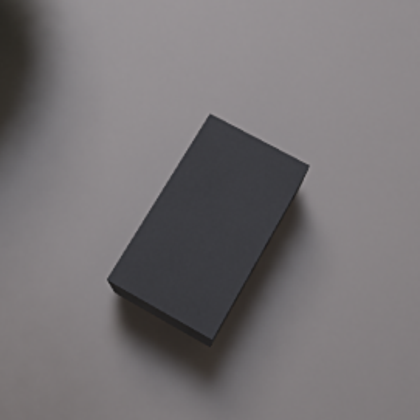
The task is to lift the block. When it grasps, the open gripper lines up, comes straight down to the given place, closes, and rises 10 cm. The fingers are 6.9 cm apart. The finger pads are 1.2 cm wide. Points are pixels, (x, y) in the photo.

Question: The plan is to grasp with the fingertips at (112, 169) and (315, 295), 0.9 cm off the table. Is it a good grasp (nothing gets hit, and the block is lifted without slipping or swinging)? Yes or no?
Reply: Yes
